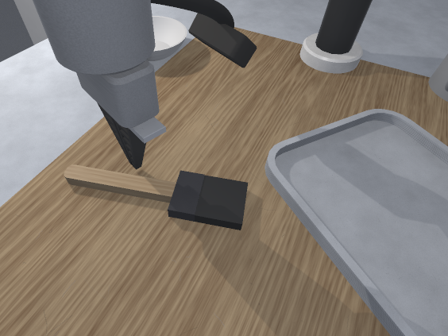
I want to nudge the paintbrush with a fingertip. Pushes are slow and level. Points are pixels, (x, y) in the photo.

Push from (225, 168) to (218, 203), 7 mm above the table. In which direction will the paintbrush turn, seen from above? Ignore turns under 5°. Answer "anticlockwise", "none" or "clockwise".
clockwise
